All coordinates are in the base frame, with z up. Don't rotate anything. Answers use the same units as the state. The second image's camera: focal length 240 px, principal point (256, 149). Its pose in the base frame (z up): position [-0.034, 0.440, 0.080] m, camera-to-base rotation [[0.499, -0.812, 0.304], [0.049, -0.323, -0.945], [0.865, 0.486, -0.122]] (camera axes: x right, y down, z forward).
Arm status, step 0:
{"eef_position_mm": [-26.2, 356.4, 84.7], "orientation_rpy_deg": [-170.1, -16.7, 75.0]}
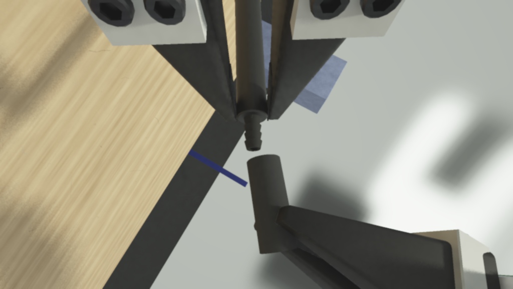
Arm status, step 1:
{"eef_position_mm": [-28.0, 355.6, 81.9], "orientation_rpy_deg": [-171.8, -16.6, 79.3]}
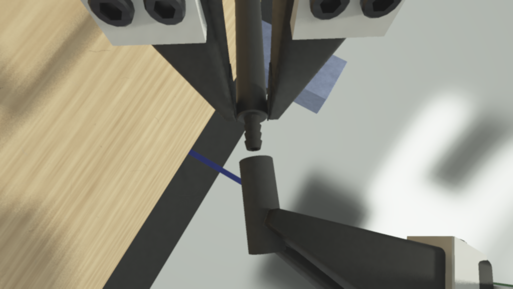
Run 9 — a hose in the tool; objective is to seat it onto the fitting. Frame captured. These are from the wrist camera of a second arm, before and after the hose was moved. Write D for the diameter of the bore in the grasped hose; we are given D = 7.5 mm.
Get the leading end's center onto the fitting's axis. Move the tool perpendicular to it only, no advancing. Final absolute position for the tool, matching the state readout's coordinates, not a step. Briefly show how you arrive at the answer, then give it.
Now at [-28.0, 355.6, 81.9]
Move by [-0.2, -4.3, -0.4]
x: -28.0 - 0.2 = -28.2
y: 355.6 - 4.3 = 351.3
z: 81.9 - 0.4 = 81.5
So: [-28.2, 351.3, 81.5]
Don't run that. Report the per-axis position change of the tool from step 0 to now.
[-1.8, -0.8, -2.8]
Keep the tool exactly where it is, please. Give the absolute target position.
[-28.0, 355.6, 81.9]
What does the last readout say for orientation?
[-171.8, -16.6, 79.3]
